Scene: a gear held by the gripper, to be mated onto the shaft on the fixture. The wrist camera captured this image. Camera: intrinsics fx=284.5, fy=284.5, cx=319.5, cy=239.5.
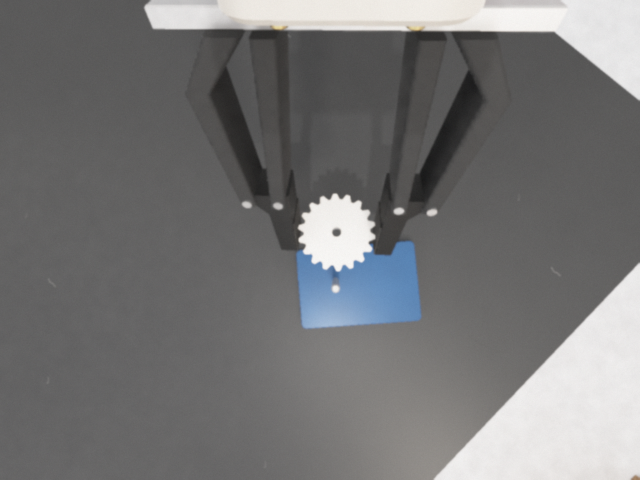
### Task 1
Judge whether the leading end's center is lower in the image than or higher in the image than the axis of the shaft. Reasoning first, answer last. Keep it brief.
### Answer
Leading end at (336, 233), shaft at (335, 288)
Gap along the axis ≈ 9.8 mm
Pushed straight on, it lands at (336, 234)
Its miss has a component of 53.9 px up in the image
Scale that way ≈ 1.49 px/mm
Offset = 53.9 / 1.49 = 36.2 mm
Final answer: Higher
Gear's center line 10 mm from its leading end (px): (336, 232)
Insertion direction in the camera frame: [0.05, 0.05, 1.00]
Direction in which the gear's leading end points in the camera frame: [0.05, 0.05, 1.00]
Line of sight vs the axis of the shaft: 7°
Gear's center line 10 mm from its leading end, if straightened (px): (336, 232)
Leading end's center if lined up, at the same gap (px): (335, 290)
